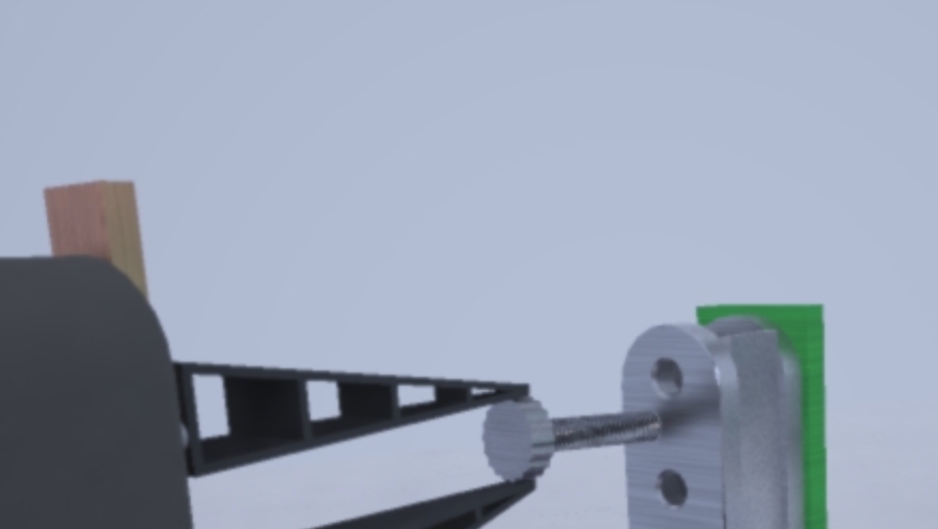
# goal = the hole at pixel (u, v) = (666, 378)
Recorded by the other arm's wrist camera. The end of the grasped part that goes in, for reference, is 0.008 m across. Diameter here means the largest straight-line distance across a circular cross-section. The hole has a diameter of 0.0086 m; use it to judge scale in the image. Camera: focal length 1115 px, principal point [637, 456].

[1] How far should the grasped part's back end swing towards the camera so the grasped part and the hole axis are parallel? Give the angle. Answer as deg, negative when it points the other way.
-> +4.1

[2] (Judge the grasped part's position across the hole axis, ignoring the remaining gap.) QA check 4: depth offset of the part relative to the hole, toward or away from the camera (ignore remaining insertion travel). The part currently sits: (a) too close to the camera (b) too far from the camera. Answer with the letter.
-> b

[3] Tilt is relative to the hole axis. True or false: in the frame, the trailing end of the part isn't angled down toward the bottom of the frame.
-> True

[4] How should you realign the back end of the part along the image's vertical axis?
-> Tilt it down

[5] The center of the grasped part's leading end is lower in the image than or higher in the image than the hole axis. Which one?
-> lower

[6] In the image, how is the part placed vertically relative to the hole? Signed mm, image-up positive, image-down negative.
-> -11 mm

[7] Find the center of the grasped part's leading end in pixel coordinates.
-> [651, 425]

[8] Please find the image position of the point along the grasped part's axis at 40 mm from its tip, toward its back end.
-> [523, 438]

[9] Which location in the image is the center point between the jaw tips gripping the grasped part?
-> [526, 436]

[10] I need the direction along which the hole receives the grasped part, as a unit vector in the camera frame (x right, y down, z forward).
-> [0.67, -0.17, 0.73]

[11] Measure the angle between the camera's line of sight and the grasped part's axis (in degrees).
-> 46.5°

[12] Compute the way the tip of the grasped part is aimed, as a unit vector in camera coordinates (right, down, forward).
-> [0.73, -0.09, 0.68]

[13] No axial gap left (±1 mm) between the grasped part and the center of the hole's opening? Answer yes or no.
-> yes

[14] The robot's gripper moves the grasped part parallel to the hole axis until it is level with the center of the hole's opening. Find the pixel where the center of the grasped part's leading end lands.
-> [653, 425]
